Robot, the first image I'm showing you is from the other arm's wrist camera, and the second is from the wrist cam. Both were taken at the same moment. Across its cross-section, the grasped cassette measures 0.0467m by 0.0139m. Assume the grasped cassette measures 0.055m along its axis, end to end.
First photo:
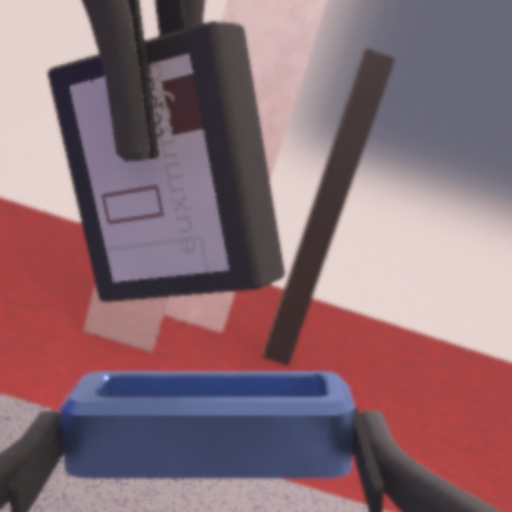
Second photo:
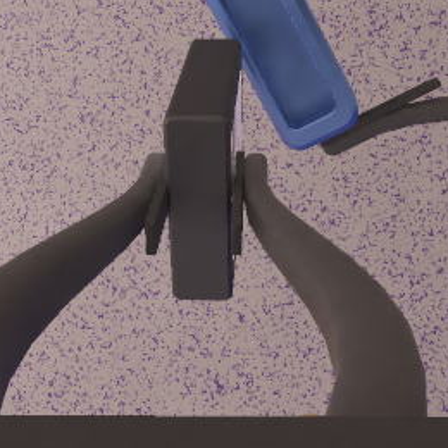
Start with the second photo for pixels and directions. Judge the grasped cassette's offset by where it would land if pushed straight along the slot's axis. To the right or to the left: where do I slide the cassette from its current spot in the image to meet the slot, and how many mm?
To the right, 16.0 mm
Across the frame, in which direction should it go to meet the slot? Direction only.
right
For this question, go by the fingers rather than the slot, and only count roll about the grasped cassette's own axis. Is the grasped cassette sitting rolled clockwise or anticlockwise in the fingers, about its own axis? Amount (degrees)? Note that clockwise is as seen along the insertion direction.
0°
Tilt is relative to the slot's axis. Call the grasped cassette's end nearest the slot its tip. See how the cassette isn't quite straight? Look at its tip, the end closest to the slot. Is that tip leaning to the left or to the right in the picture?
Left
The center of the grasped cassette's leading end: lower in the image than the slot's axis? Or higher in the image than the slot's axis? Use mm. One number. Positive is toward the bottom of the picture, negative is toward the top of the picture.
16.3
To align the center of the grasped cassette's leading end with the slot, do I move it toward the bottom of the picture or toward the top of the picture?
up
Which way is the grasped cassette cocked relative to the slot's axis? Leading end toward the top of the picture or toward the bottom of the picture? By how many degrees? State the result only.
up, 10°
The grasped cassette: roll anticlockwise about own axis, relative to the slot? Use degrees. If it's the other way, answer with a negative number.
-29
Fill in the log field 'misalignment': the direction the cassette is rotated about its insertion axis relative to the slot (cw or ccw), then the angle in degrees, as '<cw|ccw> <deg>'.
cw 29
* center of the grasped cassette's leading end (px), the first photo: (189, 290)
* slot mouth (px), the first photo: (214, 384)
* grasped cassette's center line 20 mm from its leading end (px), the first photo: (172, 205)
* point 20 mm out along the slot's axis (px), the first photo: (212, 293)
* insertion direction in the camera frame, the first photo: [0.00, 0.95, 0.30]
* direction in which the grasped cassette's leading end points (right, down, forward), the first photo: [0.17, 0.95, 0.26]
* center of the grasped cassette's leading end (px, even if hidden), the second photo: (218, 116)
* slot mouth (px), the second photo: (277, 51)
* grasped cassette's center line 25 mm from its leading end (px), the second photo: (210, 155)
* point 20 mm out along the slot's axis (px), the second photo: (273, 62)
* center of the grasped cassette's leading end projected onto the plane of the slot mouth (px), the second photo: (224, 103)
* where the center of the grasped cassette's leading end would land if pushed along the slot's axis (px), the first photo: (191, 357)
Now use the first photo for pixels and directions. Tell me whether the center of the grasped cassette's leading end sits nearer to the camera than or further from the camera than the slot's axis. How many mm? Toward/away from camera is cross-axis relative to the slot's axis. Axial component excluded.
further, 22.3 mm
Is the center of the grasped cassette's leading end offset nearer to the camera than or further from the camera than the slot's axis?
further
